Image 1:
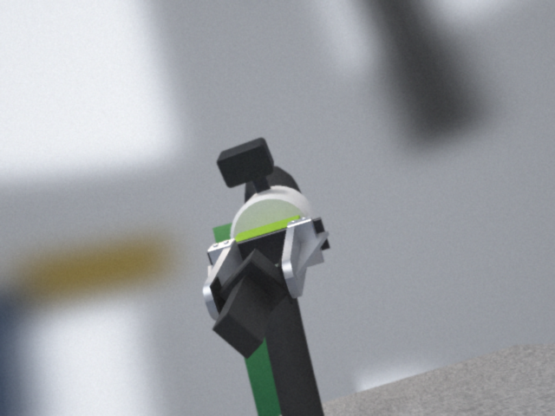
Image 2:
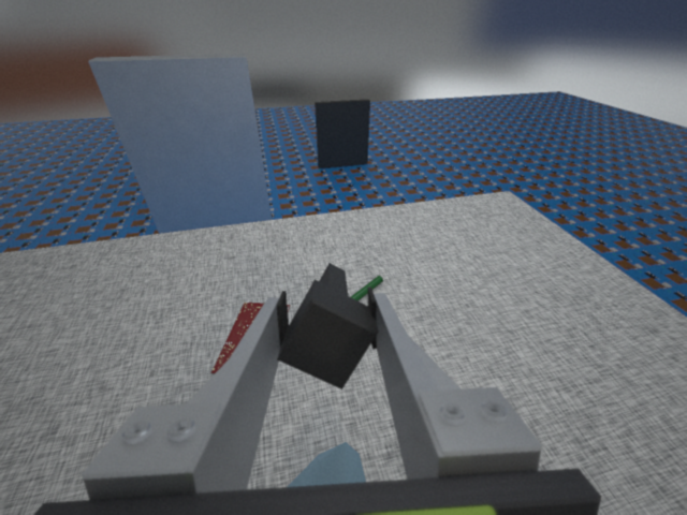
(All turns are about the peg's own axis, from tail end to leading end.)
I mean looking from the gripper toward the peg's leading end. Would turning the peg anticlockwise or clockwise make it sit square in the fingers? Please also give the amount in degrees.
31° anticlockwise
